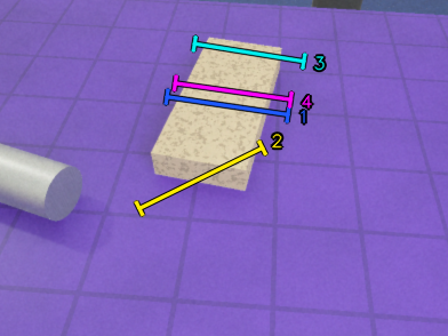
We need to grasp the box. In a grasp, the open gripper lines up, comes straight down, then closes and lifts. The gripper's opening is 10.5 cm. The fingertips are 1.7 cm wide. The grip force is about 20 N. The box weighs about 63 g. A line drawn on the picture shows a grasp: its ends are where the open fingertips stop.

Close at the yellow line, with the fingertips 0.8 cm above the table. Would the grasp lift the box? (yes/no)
no
